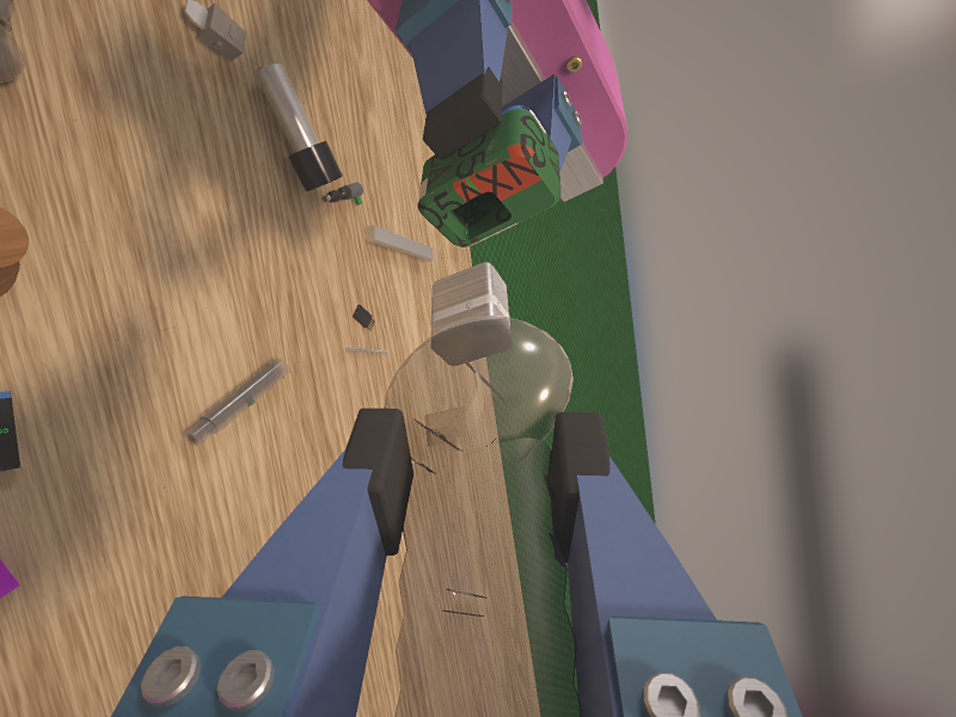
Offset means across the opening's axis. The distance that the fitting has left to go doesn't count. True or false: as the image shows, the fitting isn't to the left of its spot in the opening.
False
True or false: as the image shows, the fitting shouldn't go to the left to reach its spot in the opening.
True
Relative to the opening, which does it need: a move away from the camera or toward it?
away
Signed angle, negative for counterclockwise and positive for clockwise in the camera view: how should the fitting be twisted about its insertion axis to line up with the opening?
-9°
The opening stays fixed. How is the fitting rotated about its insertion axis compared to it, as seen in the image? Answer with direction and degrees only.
clockwise 9 degrees
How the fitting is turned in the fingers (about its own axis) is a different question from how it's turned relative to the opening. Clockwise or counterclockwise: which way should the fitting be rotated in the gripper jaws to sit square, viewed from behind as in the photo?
Clockwise
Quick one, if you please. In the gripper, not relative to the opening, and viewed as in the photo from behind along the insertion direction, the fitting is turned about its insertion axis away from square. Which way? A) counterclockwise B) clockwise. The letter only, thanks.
A
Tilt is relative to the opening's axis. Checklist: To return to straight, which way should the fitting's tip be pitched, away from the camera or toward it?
The tip should be pitched 4° toward the camera.
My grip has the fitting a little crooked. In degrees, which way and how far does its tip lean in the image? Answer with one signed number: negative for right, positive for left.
4°
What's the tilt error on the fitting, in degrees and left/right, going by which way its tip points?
4° left
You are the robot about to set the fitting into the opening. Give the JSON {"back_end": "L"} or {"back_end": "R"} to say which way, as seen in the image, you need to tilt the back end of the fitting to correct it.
{"back_end": "L"}
